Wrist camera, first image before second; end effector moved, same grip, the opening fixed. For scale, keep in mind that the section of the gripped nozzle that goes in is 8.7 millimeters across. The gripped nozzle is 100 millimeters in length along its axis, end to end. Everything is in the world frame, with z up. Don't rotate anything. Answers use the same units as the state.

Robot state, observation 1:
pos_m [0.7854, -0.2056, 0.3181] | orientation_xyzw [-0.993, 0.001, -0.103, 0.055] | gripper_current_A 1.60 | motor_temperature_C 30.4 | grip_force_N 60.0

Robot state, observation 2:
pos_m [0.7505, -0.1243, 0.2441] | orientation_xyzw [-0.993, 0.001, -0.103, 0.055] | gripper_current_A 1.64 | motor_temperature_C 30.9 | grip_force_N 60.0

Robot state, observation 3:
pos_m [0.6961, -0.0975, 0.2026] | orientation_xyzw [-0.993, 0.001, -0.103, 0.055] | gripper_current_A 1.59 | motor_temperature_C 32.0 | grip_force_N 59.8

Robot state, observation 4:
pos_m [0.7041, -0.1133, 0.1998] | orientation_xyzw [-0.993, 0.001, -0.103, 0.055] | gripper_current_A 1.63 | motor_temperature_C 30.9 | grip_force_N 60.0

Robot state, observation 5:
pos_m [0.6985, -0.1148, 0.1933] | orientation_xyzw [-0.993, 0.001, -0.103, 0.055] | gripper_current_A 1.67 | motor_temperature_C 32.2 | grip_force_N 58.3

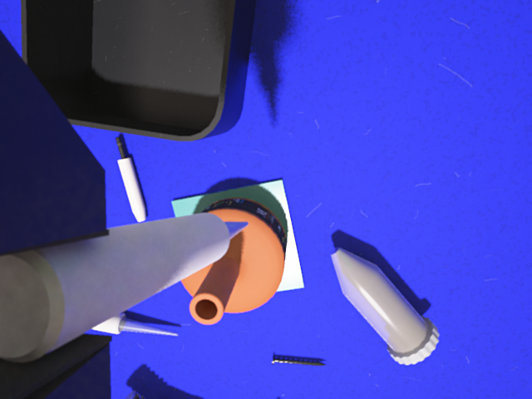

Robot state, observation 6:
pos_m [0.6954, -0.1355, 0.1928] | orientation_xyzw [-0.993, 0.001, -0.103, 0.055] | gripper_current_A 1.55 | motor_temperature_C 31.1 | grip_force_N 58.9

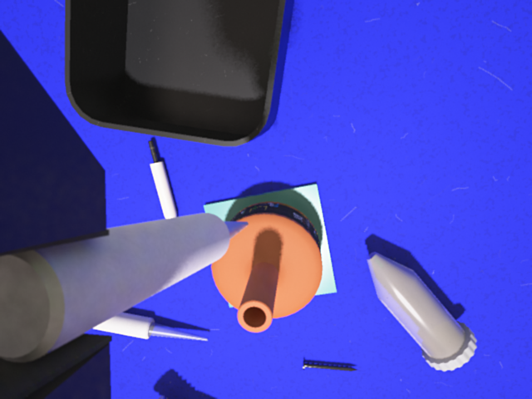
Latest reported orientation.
[-0.993, 0.001, -0.103, 0.055]
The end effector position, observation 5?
[0.6985, -0.1148, 0.1933]
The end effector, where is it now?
[0.6954, -0.1355, 0.1928]
